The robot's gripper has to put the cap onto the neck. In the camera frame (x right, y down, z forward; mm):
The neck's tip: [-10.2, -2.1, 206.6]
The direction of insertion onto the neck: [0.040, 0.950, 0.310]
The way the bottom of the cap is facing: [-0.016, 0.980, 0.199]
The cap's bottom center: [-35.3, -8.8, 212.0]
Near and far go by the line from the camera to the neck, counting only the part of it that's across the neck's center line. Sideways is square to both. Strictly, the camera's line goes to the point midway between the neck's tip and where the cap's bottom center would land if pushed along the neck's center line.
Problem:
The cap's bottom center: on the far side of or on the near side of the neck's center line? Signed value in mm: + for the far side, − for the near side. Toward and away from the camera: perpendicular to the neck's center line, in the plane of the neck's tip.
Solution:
10
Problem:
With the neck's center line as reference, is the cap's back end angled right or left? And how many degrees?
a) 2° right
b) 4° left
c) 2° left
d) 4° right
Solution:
d
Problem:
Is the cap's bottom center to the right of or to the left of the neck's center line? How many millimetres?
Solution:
24 mm left
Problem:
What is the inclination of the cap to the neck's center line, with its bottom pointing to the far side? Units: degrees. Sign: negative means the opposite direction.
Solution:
-6
